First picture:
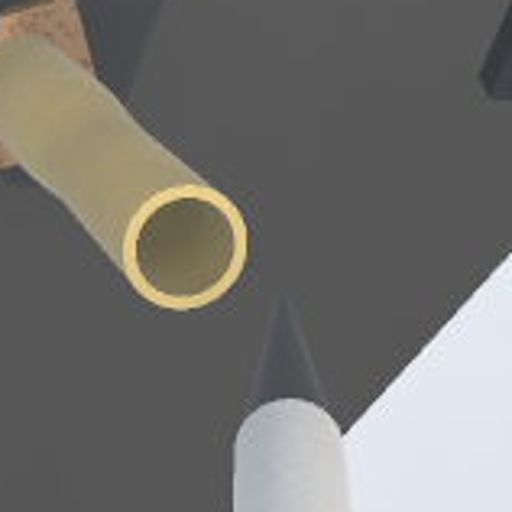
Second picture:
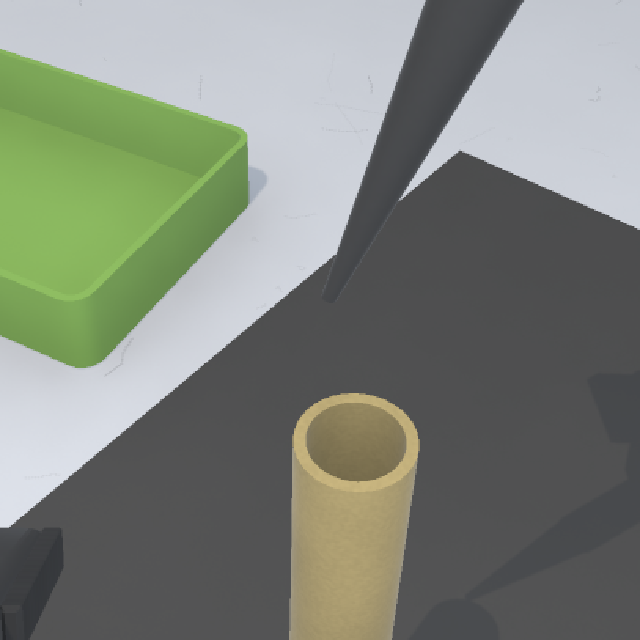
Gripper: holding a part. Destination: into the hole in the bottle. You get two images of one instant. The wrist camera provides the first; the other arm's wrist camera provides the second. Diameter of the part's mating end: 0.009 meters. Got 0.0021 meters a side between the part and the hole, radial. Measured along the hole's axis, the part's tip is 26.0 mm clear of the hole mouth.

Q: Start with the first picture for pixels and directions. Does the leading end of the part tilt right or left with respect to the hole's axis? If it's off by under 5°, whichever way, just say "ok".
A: right

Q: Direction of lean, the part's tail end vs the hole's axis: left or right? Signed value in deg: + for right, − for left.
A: -18
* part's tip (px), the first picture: [283, 304]
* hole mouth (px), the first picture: [185, 247]
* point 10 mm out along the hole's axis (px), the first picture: [207, 269]
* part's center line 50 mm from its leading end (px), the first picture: [290, 469]
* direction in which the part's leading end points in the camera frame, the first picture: [0.01, -0.27, 0.96]
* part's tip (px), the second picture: [328, 297]
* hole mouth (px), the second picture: [356, 440]
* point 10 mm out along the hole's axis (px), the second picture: [360, 389]
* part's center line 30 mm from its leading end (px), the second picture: [434, 78]
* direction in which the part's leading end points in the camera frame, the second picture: [-0.33, 0.70, 0.63]
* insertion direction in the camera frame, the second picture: [-0.03, 0.73, 0.68]
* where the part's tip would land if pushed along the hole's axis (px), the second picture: [322, 443]
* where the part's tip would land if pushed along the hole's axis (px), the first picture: [219, 245]
